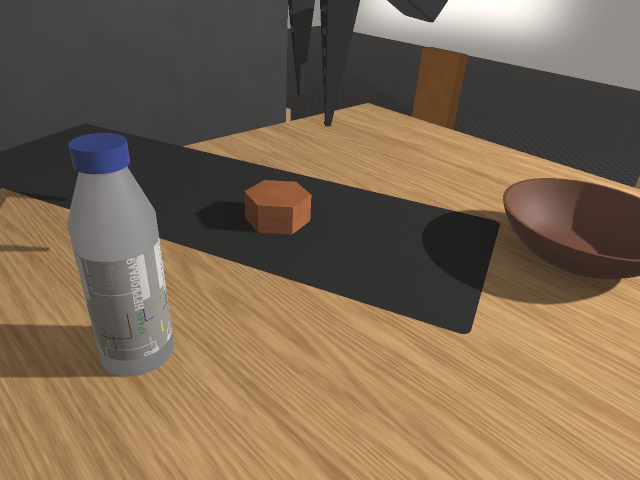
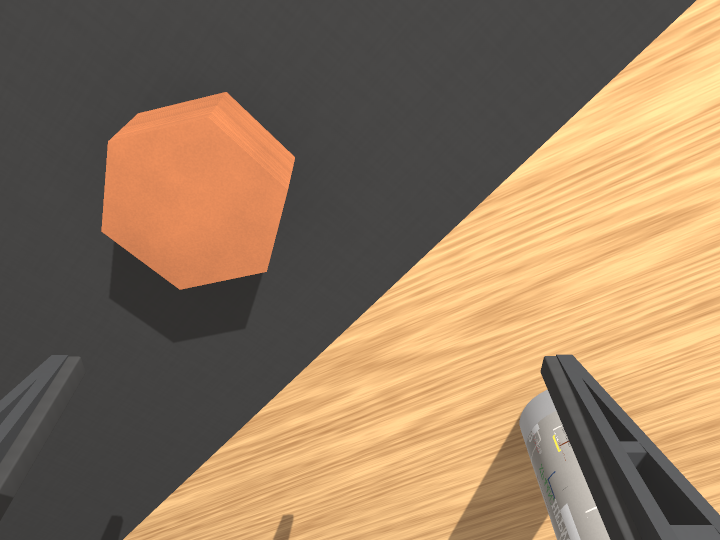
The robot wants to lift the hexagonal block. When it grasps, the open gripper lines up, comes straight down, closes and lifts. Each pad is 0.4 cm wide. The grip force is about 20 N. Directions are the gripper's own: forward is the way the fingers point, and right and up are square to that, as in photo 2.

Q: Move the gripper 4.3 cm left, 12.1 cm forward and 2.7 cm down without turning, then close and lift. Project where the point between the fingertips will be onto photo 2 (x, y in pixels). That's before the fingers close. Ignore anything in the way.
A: [222, 208]

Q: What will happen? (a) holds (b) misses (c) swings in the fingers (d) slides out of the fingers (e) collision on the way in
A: a

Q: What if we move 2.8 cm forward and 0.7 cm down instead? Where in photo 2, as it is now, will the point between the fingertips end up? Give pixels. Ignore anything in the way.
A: [321, 306]

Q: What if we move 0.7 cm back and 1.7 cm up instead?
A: [308, 313]

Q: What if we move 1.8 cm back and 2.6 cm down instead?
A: [313, 538]

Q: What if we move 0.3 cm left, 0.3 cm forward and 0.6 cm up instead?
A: [295, 327]

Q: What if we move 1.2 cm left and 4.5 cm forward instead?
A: [275, 243]

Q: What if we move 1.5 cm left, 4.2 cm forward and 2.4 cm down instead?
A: [269, 326]

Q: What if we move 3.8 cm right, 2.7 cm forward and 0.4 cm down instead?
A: [486, 300]

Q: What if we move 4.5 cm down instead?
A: [320, 513]
